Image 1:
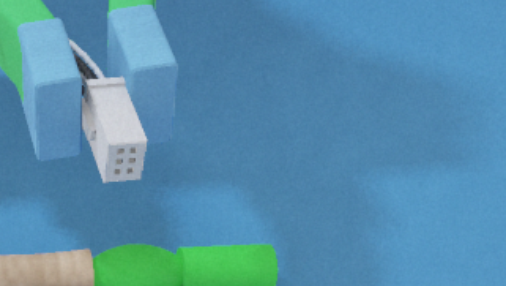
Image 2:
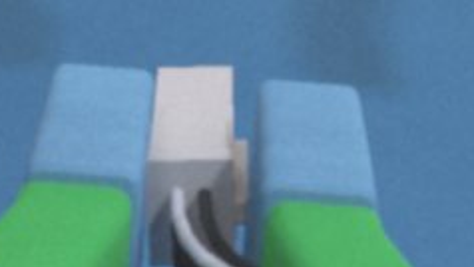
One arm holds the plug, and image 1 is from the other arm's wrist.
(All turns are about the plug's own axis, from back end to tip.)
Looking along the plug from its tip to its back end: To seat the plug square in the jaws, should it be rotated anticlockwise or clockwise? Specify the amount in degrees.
5.6° anticlockwise
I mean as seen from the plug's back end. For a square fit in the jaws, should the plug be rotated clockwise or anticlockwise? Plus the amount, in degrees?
5.6° clockwise
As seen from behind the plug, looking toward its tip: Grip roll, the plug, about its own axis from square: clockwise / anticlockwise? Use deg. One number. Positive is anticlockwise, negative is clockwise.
5.6
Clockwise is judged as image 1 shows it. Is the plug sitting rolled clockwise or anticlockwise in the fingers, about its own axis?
Clockwise
